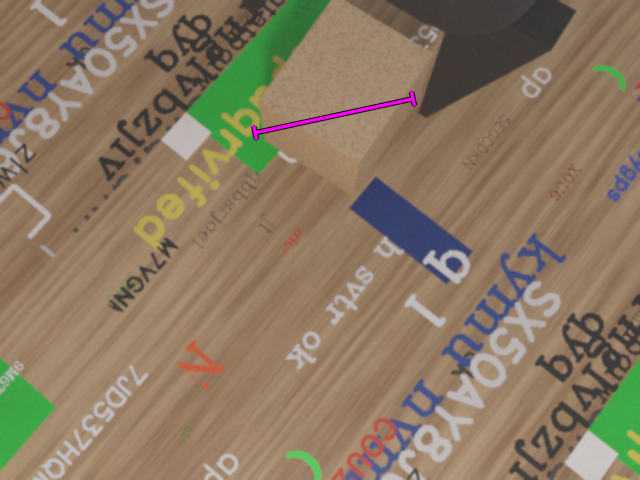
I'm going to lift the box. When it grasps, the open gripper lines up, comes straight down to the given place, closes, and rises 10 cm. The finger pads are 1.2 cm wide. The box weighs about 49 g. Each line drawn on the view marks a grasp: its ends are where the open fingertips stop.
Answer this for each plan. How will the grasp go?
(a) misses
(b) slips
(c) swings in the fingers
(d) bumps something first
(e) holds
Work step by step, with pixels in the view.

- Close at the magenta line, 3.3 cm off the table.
Open fingertips: [255, 132] and [413, 98]
Way in: a finger hits the box at [417, 78].
Answer: d
